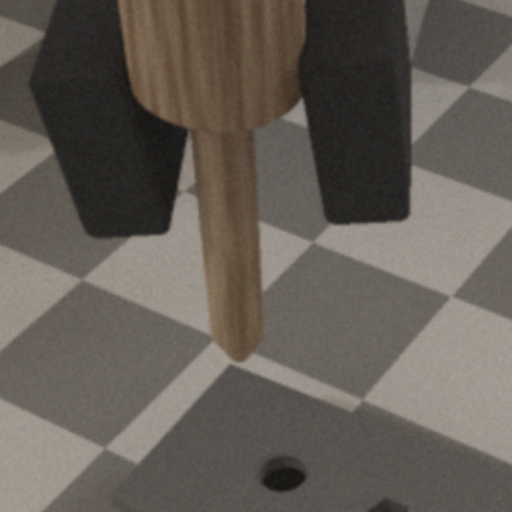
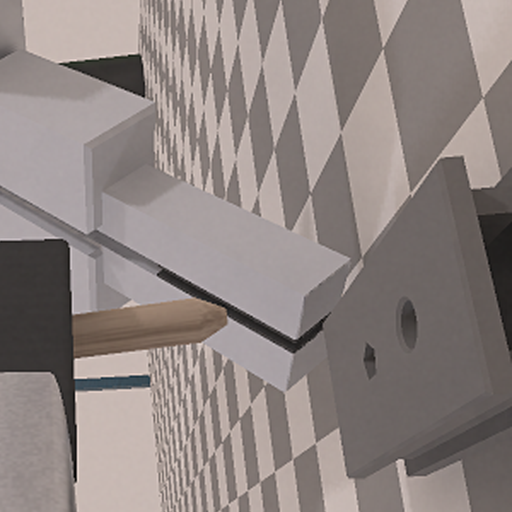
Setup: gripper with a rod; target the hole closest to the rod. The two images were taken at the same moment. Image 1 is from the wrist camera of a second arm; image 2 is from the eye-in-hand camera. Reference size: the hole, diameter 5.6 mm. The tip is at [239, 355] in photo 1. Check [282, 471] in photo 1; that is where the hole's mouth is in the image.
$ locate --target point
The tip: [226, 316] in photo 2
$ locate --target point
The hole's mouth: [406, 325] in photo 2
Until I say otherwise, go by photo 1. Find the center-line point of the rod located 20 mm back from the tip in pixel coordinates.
[227, 192]

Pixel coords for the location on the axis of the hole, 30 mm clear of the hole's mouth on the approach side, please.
[246, 266]

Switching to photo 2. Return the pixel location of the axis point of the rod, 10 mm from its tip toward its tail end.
[139, 328]

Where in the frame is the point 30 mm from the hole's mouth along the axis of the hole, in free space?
[137, 343]

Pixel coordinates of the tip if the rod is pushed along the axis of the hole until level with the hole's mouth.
[406, 303]

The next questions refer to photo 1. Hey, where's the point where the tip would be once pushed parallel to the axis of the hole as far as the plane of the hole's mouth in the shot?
[264, 480]

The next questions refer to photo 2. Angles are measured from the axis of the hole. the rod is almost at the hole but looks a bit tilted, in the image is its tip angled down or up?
its tip is angled up.

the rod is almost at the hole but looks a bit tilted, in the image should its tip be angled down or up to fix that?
its tip should be angled down.

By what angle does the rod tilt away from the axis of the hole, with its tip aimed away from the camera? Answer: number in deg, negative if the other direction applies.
-4

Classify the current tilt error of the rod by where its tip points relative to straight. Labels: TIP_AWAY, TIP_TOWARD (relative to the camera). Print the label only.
TIP_TOWARD

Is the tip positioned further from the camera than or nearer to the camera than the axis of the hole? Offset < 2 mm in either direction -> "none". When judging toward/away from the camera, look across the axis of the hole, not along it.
none

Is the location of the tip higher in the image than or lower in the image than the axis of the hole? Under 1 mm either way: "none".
higher

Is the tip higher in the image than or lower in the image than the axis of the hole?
higher

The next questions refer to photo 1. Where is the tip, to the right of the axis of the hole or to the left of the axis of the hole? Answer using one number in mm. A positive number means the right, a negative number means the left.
-2

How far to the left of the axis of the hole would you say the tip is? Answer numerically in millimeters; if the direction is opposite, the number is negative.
2
